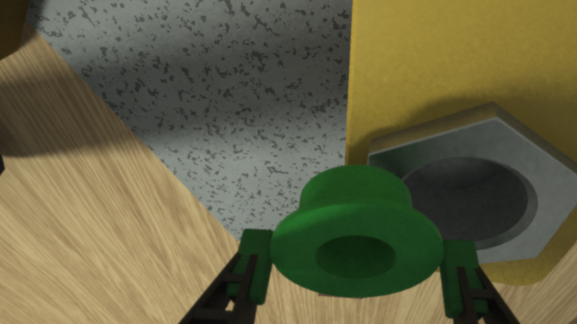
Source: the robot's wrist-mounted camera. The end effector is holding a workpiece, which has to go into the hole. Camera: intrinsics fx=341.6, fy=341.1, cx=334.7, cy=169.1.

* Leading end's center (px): (355, 204)
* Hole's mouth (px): (459, 210)
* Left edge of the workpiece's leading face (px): (300, 207)
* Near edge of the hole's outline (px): (468, 163)
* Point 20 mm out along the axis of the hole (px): (464, 270)
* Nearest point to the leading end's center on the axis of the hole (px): (460, 224)
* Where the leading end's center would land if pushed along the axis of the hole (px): (357, 191)
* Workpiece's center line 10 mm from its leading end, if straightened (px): (349, 232)
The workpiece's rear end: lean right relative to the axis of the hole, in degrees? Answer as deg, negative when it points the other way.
9
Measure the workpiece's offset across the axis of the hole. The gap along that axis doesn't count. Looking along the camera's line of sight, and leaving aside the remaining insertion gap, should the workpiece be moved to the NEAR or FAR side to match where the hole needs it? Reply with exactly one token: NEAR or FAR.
FAR
